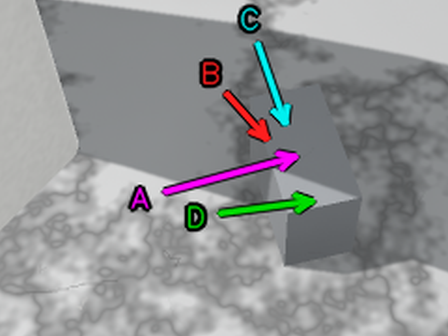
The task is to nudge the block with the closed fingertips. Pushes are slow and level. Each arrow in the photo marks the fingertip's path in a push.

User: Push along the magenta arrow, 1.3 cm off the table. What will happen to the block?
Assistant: It slides, and turns clockwise by about 45° (seen from above).

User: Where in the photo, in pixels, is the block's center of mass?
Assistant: (301, 175)

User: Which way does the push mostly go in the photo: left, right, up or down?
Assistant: right

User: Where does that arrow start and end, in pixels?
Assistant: From (165, 191) to (294, 156)
